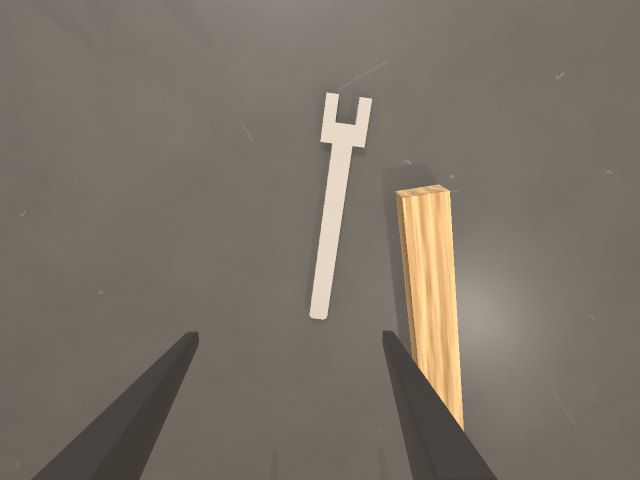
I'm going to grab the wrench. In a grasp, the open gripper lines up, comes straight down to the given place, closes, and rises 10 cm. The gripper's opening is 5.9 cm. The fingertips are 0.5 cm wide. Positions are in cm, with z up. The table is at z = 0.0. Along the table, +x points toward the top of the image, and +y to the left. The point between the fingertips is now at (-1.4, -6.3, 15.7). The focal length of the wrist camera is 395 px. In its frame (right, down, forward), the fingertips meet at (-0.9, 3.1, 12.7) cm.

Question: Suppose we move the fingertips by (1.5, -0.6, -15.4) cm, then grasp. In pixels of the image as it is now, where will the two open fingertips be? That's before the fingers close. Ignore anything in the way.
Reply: (272, 197) and (359, 196)

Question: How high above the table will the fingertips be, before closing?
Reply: 0.2 cm

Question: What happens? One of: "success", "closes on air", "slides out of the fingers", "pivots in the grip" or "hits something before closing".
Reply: success

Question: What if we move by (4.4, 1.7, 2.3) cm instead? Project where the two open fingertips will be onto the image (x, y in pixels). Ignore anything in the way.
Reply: (78, 225) and (332, 224)

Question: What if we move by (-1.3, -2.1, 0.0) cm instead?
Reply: (265, 372) and (443, 372)

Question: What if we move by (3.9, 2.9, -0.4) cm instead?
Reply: (93, 216) and (288, 215)
